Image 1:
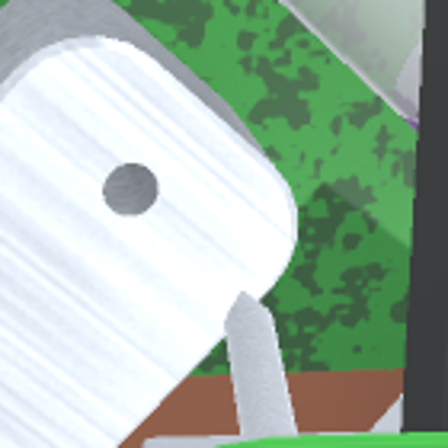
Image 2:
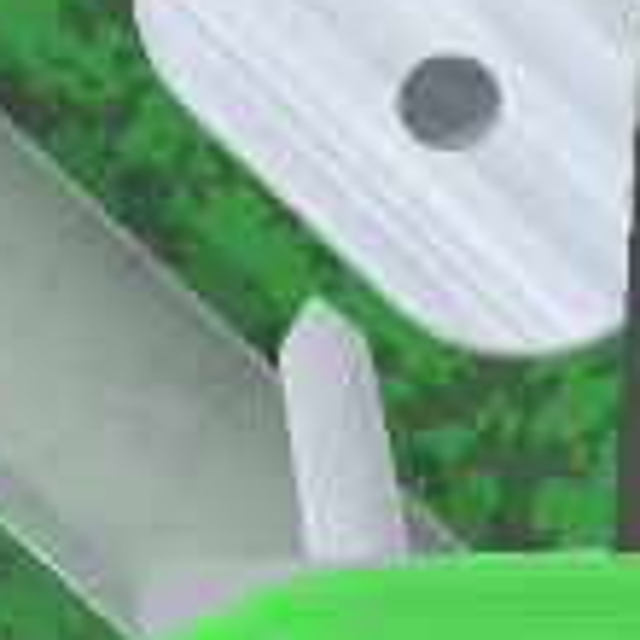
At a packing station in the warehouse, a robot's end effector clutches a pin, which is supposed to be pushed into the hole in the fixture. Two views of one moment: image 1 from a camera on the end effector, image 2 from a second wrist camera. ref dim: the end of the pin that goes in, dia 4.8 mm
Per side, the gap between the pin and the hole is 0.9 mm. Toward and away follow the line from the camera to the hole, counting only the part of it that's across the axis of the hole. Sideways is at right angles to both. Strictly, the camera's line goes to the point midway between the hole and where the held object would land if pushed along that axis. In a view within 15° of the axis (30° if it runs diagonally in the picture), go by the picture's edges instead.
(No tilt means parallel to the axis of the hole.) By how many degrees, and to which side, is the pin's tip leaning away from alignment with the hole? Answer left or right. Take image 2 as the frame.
9 degrees, left

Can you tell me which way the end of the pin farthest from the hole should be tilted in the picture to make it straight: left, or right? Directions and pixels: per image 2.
Left

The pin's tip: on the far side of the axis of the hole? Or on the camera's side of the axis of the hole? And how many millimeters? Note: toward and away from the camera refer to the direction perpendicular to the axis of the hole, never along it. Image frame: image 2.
far side, 1 mm

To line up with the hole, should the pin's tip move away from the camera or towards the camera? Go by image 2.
towards
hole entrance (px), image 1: (130, 190)
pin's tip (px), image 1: (243, 293)
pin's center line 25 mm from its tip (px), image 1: (264, 409)
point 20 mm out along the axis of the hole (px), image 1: (163, 255)
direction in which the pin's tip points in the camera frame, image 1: [0.00, -0.47, 0.88]
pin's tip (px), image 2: (314, 301)
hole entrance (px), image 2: (449, 103)
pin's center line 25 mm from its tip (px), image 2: (351, 512)
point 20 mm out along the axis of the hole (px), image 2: (433, 223)
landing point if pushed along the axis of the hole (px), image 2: (356, 100)
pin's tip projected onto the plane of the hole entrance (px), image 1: (181, 185)
